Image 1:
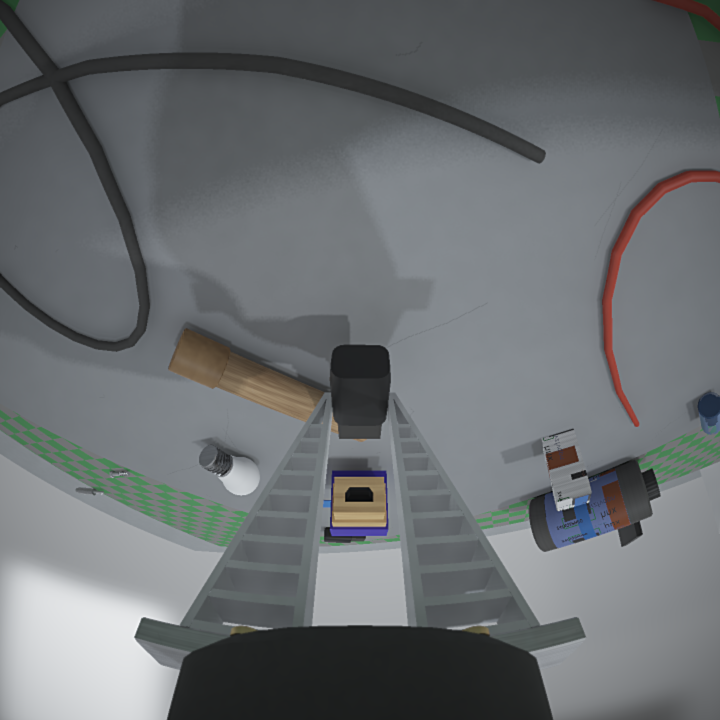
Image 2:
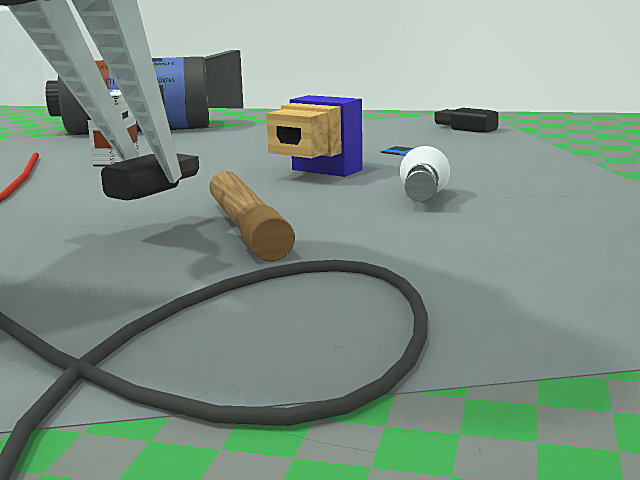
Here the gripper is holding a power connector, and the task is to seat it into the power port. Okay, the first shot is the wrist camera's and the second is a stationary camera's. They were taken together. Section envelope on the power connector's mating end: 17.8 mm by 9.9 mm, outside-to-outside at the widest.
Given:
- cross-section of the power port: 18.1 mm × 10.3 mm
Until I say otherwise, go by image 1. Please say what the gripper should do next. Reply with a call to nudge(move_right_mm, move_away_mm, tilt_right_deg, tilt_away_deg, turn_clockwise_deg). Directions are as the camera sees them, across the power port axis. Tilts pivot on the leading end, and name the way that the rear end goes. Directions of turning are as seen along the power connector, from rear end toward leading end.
nudge(0.0, 0.0, 0, 0, 0)

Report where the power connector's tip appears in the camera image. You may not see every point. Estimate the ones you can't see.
(359, 429)

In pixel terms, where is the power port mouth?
(359, 494)

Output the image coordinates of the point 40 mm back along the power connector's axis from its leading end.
(360, 373)

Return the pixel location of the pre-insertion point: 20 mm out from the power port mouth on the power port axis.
(359, 483)

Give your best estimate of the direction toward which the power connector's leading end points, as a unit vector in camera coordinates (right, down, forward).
[-0.01, 0.64, 0.77]

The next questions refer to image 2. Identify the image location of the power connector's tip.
(186, 164)

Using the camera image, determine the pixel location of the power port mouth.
(288, 135)

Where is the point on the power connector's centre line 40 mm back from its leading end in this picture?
(127, 180)

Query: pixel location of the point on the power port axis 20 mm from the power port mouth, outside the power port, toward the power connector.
(267, 141)

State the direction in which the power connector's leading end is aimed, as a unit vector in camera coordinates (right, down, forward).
[0.57, -0.27, 0.78]

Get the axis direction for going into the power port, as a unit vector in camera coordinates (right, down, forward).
[0.57, -0.27, 0.78]

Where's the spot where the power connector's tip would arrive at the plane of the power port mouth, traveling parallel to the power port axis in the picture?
(288, 135)

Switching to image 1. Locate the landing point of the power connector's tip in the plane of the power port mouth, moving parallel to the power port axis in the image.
(359, 494)
